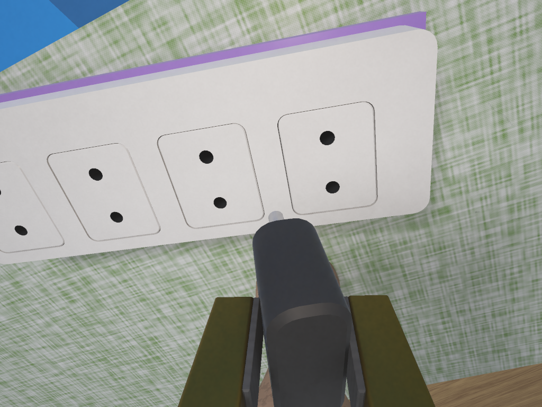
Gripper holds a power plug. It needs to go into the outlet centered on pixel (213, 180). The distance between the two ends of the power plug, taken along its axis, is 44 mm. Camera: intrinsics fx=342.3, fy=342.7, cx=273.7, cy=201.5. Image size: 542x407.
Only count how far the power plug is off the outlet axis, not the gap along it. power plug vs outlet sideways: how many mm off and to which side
25.2 mm, right
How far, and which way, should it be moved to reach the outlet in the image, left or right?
25.2 mm left
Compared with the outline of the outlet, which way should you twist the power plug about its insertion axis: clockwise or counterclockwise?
Twist it counterclockwise.
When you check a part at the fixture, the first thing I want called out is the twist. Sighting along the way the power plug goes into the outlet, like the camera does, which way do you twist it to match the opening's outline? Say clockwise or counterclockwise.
counterclockwise
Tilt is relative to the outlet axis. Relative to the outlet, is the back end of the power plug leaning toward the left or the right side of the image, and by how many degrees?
Toward the right side, 11 degrees
